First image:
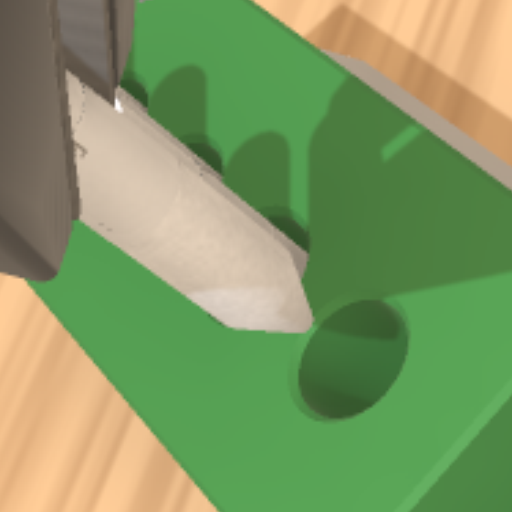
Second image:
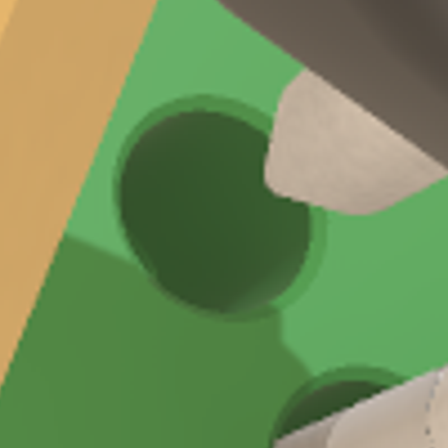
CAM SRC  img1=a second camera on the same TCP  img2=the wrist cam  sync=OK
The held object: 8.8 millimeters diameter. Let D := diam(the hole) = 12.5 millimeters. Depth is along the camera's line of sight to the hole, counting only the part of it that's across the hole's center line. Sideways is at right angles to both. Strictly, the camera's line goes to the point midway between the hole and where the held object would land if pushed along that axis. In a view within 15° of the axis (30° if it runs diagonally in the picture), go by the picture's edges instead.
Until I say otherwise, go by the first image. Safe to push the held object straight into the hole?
Yes. It's lined up and straight, so slide it straight in.
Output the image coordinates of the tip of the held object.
x=303, y=322
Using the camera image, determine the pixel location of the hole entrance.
x=347, y=355
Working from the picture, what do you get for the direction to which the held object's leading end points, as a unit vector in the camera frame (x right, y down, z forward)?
[0.61, 0.40, 0.68]
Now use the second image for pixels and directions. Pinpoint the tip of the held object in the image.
x=281, y=177
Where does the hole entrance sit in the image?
x=222, y=207
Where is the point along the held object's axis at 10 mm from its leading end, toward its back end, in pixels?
x=365, y=127
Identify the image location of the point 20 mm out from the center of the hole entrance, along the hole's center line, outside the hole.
x=388, y=110
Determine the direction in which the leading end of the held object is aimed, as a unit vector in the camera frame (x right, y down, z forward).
[-0.61, 0.20, 0.76]
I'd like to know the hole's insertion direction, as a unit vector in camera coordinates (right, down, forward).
[-0.61, 0.20, 0.76]
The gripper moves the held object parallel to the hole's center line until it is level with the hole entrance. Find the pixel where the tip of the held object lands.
x=225, y=209
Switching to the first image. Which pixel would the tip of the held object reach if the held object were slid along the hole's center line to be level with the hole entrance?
x=345, y=355
